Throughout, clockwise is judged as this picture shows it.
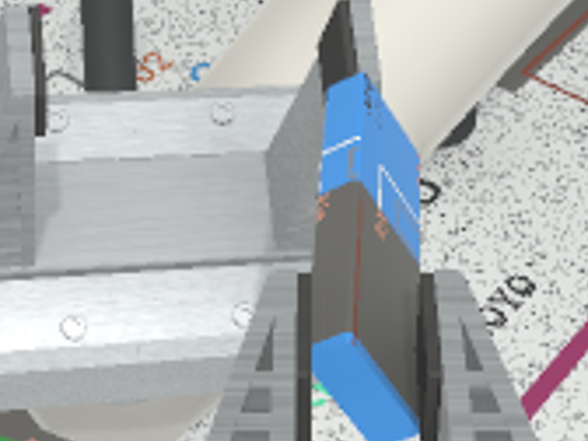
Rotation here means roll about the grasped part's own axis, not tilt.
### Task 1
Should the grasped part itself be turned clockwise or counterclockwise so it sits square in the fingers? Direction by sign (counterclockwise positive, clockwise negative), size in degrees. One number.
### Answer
-30

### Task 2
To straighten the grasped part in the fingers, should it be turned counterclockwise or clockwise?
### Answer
Clockwise
